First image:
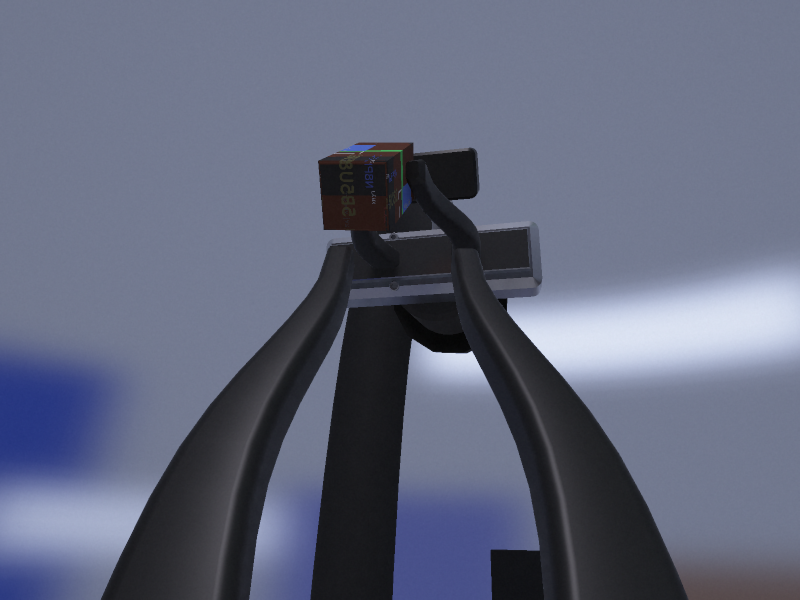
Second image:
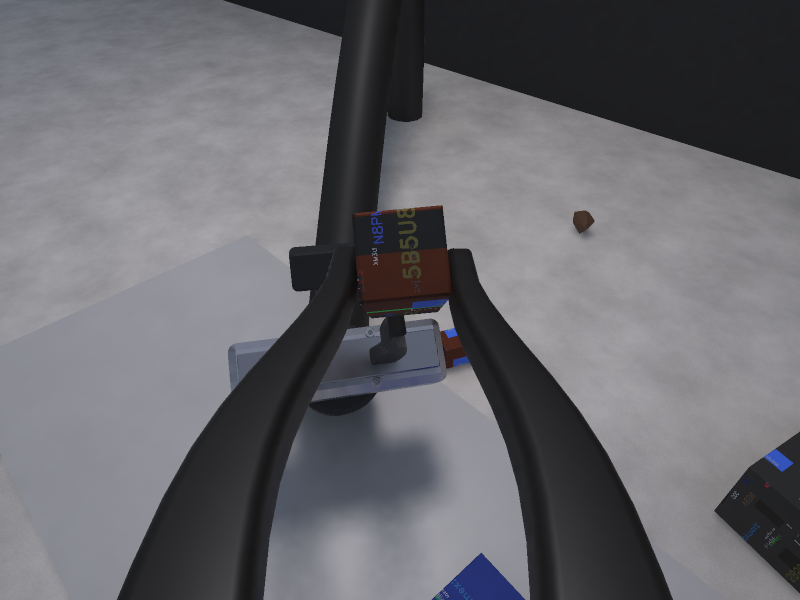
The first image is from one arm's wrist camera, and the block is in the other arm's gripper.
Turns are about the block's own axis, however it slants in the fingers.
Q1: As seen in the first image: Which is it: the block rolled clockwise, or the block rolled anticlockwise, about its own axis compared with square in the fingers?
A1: Clockwise
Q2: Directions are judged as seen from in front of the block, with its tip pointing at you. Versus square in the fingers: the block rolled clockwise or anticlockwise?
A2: Clockwise
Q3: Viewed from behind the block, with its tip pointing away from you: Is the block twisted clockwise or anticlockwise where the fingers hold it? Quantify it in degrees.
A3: Anticlockwise, 6°
